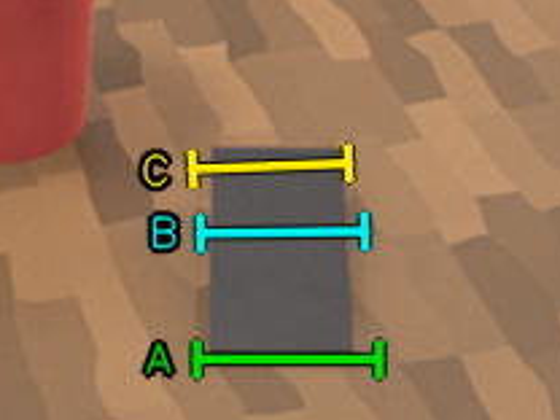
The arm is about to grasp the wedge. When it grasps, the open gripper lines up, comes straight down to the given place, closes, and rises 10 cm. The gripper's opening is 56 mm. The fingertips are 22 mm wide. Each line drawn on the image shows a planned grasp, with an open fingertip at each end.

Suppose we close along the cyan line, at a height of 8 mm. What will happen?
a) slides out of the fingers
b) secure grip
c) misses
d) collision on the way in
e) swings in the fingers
b
